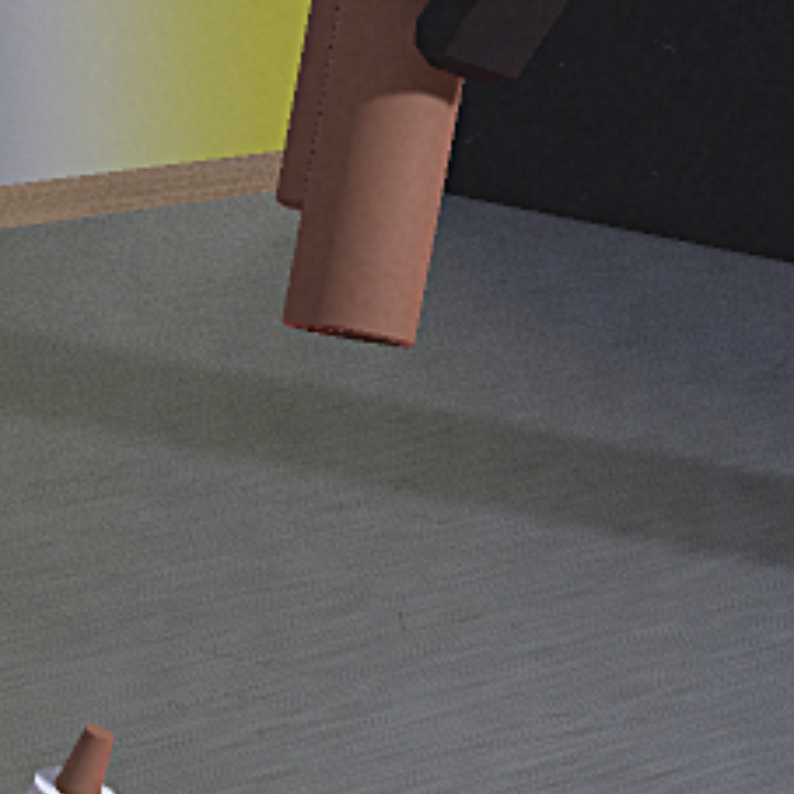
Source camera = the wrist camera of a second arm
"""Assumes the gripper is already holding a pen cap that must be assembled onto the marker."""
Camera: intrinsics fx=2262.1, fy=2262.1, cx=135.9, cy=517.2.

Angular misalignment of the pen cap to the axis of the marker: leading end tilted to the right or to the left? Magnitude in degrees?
Right, 11°
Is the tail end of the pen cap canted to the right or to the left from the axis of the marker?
Left
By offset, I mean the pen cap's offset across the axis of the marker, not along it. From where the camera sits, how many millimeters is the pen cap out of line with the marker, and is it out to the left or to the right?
7.2 mm, to the right
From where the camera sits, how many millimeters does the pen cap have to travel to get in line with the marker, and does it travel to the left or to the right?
7.2 mm, to the left
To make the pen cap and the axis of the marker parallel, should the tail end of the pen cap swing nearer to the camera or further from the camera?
Nearer
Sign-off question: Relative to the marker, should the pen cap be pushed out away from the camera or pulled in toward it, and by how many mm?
In toward the camera, 5.9 mm
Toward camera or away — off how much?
5.9 mm away from the camera.
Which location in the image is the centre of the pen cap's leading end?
[346, 335]
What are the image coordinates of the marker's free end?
[100, 731]
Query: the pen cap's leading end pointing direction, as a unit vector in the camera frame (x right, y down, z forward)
[-0.18, 0.98, 0.04]
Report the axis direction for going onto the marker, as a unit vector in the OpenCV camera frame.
[-0.34, 0.89, 0.29]
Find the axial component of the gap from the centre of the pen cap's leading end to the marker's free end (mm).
40.0 mm
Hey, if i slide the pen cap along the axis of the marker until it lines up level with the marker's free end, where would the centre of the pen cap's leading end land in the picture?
[184, 738]
